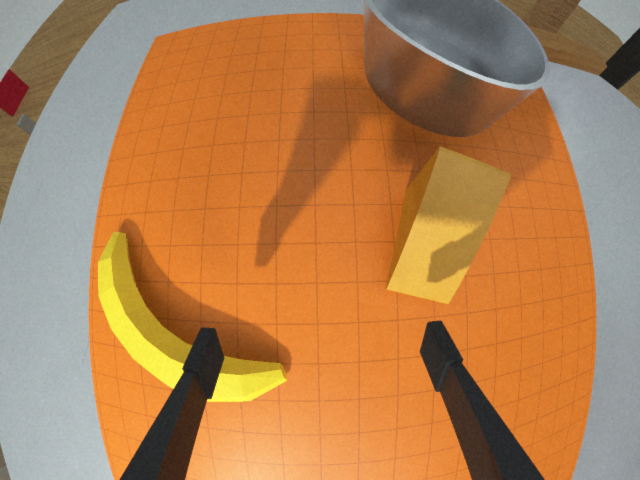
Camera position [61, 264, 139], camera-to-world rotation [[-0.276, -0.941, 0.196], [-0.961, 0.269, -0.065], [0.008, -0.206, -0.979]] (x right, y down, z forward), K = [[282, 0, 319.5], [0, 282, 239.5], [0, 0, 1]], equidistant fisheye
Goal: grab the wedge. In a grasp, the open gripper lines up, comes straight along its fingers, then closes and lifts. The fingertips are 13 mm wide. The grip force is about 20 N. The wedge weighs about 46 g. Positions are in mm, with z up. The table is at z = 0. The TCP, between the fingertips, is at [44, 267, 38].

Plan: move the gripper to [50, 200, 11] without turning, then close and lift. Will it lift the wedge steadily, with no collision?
No.

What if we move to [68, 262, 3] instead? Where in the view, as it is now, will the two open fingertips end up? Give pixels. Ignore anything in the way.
[240, 283] and [392, 279]
